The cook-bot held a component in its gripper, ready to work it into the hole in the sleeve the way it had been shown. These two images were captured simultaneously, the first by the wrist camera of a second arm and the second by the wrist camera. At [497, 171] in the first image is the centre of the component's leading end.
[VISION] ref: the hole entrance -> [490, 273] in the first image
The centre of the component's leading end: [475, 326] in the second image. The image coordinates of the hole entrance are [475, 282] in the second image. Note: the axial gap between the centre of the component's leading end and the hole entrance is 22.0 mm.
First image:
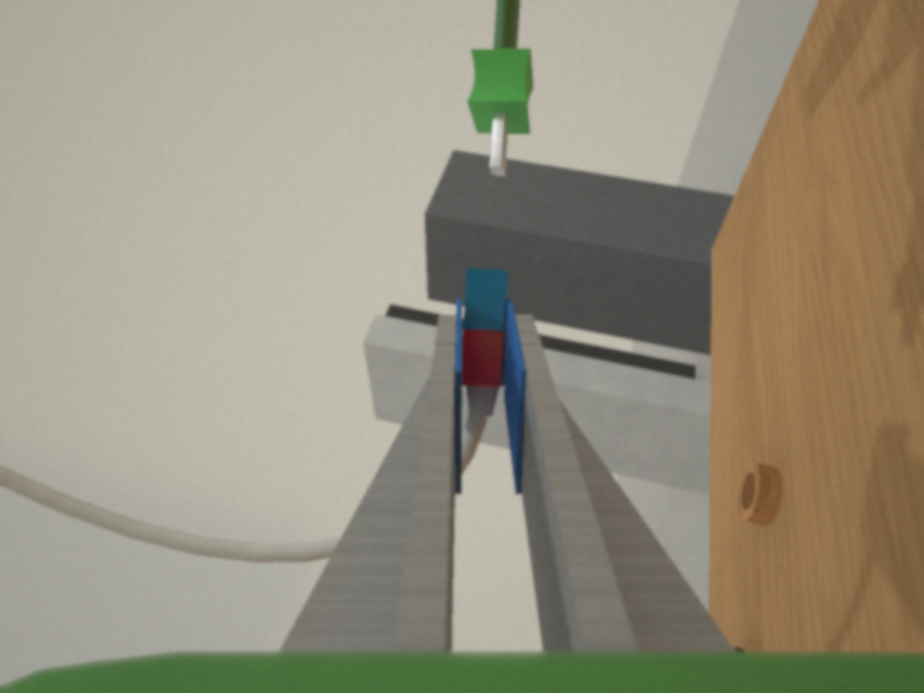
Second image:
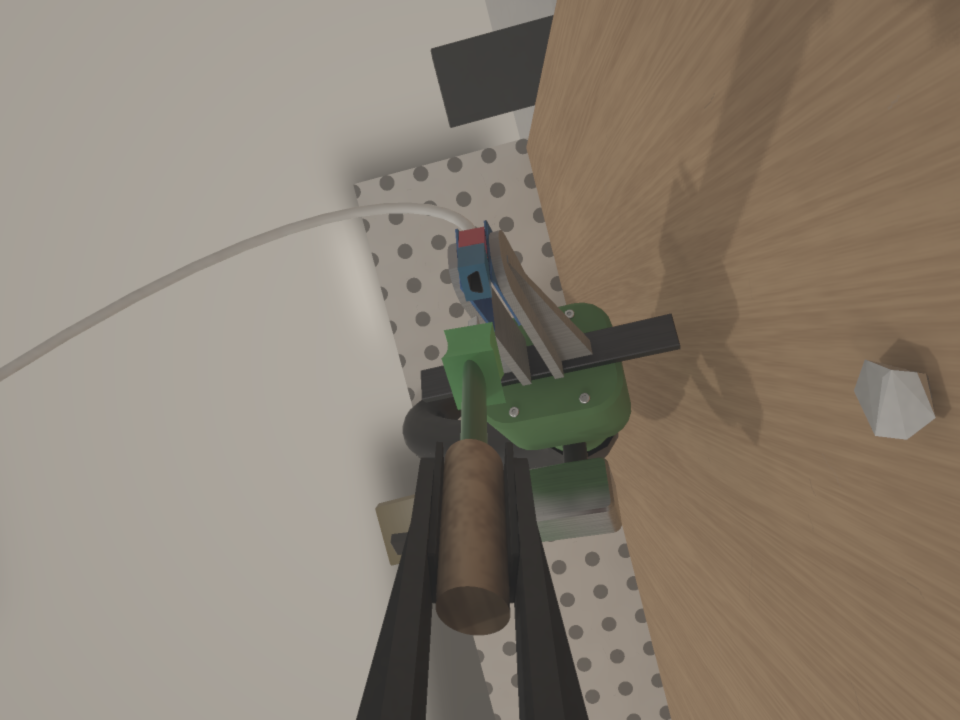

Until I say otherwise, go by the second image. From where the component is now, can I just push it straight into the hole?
Yes. It's lined up and straight, so guide it straight in.
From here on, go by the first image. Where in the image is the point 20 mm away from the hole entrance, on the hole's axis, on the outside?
[496, 180]
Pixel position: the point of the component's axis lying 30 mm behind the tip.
[506, 33]
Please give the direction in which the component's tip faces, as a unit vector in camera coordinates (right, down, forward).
[-0.07, 1.00, -0.04]
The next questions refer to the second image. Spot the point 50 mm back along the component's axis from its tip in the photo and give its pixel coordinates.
[474, 475]
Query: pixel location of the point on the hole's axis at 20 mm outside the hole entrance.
[474, 321]
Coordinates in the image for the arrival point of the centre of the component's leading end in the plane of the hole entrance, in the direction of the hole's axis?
[475, 282]
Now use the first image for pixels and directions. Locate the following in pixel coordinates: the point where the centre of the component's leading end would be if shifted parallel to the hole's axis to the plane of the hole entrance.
[490, 273]
